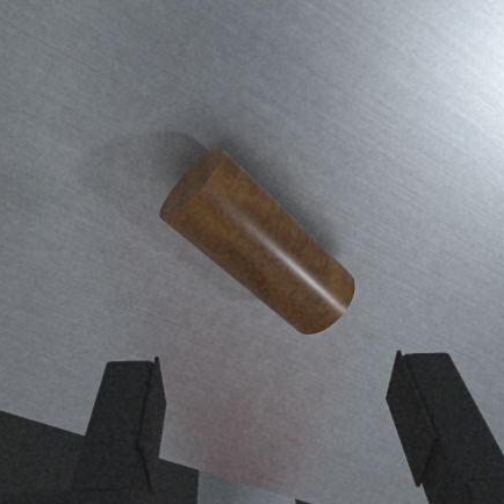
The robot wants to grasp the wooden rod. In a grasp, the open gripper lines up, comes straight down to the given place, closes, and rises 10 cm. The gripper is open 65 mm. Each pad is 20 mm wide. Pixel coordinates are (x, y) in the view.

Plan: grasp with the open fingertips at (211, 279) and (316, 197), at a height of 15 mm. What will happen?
It's held firmly, and lifts cleanly.
